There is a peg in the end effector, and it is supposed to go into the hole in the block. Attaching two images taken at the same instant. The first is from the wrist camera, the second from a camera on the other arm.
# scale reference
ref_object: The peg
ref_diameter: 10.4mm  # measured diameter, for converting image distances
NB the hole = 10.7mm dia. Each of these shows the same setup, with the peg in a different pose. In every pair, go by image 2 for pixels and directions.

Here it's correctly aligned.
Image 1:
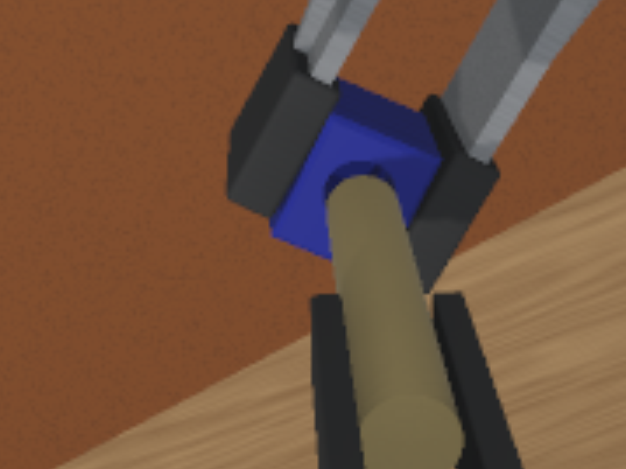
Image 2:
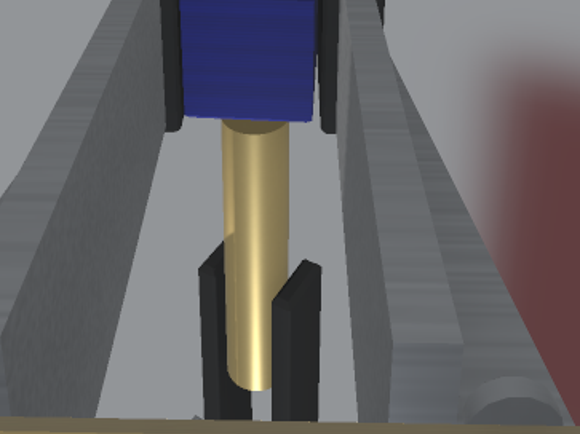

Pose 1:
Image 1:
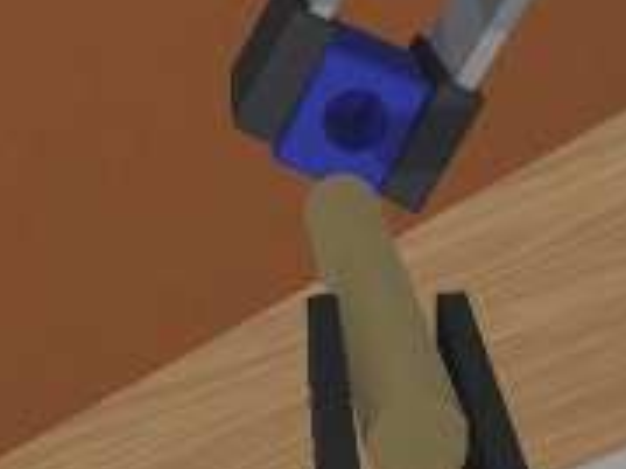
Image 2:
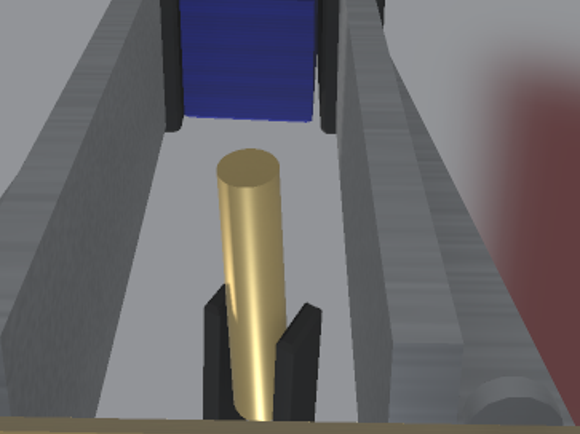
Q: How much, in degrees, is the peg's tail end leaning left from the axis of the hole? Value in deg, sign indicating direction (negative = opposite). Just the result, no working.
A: -2
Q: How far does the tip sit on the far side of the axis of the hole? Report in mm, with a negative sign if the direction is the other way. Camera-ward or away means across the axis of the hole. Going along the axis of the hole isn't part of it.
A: 6.7
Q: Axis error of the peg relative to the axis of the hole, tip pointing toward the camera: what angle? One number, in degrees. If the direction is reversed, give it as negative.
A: -1
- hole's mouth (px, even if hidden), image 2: (254, 86)
